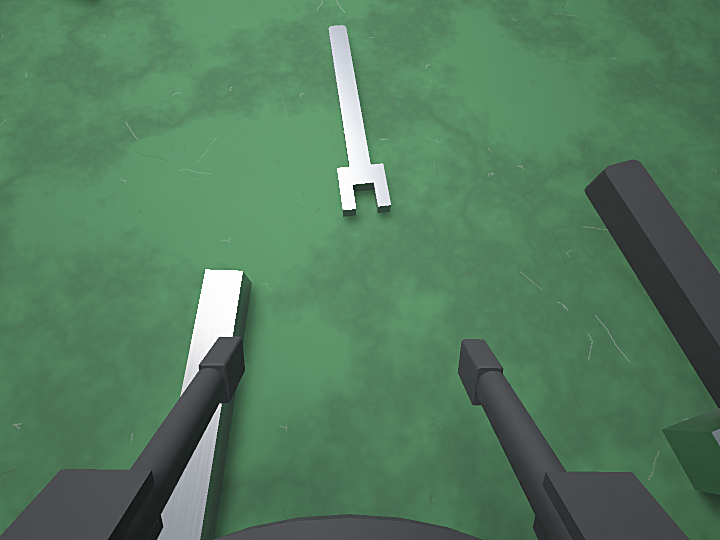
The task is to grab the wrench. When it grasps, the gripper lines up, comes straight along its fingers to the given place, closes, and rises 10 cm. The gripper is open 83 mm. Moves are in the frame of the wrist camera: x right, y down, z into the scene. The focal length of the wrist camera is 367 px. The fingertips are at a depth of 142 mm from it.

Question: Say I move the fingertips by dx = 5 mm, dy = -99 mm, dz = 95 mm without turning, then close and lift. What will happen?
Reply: It's held firmly, and lifts cleanly.

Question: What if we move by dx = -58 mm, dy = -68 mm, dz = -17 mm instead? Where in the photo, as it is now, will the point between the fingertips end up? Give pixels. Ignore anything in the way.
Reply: (178, 165)
